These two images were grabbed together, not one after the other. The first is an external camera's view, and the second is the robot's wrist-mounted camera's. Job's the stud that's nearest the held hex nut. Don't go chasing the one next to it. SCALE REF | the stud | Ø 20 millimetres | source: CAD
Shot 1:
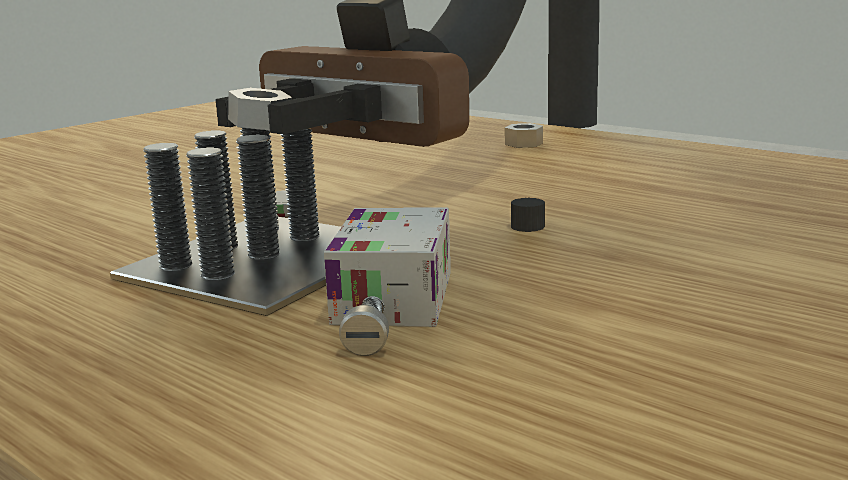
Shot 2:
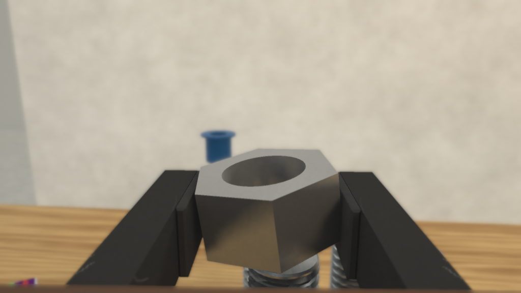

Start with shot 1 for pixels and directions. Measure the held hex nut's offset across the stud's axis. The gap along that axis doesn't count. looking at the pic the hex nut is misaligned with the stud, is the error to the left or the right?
to the right

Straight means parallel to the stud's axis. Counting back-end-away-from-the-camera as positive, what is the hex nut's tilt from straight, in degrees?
-3.7 degrees

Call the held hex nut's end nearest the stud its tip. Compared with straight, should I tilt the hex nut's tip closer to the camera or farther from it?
Closer to the camera.

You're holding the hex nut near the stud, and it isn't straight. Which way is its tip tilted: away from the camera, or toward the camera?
away

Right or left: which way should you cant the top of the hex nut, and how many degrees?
Left, 6.9 degrees

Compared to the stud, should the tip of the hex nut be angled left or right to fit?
Right.

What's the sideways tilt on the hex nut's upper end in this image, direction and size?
Right, 6.9°
